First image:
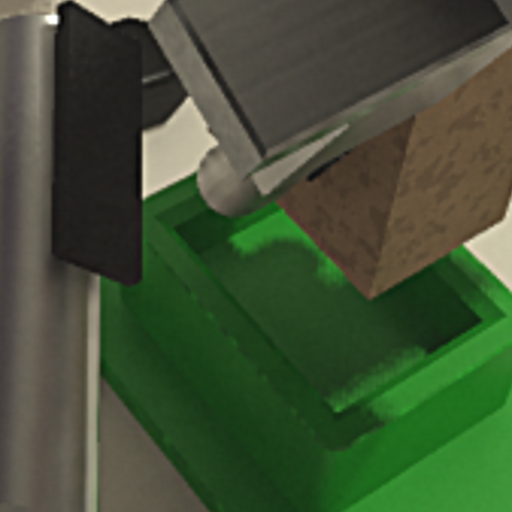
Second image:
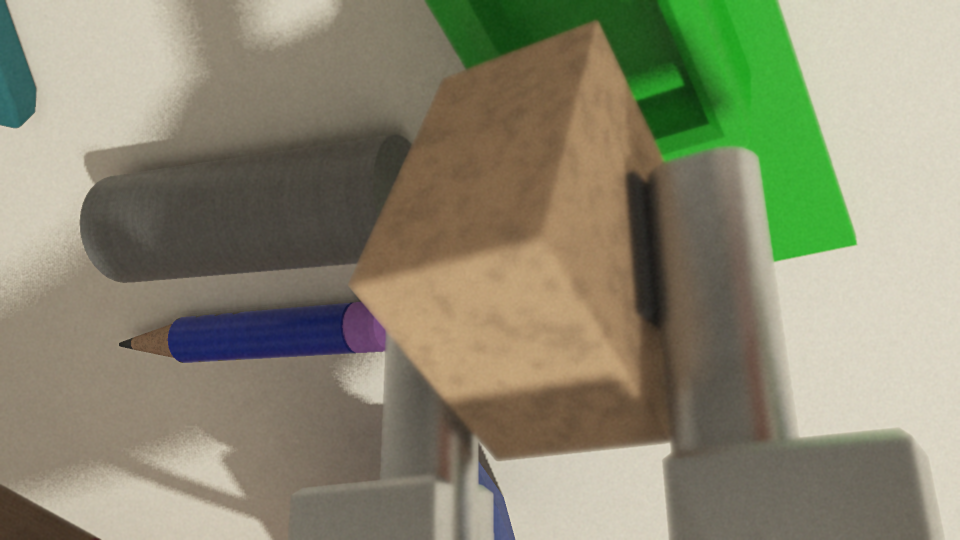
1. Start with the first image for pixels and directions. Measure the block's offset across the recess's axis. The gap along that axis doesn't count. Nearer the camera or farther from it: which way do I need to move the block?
Farther from it.

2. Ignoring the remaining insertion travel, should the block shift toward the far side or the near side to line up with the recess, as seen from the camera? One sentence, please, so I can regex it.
It should shift toward the far side.

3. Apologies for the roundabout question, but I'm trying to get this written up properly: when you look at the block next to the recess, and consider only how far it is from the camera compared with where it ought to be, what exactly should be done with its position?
Move it farther from the camera

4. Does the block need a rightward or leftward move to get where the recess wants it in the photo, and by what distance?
Leftward, 0.7 mm
